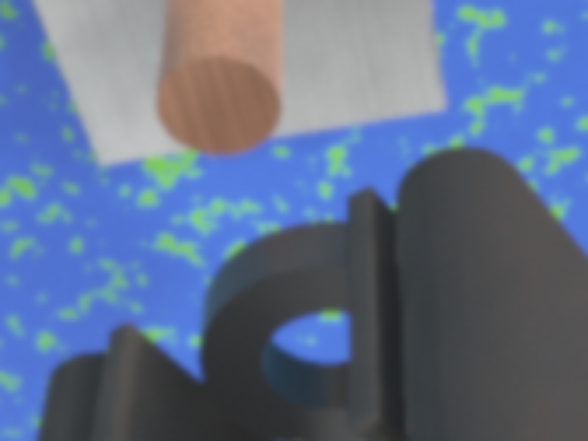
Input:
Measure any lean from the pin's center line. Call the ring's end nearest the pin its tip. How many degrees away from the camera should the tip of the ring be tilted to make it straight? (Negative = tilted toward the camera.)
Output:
-2°
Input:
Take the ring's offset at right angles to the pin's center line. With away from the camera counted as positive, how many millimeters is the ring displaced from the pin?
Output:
10.7 mm
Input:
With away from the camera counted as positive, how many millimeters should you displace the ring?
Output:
-10.7 mm
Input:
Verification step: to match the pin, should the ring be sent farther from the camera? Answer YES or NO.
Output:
NO
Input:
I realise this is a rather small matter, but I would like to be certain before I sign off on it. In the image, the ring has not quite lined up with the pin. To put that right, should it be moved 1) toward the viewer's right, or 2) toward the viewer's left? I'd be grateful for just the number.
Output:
2
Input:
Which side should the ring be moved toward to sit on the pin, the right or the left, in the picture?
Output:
left
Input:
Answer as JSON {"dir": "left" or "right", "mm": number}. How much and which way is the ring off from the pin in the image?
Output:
{"dir": "right", "mm": 7.2}
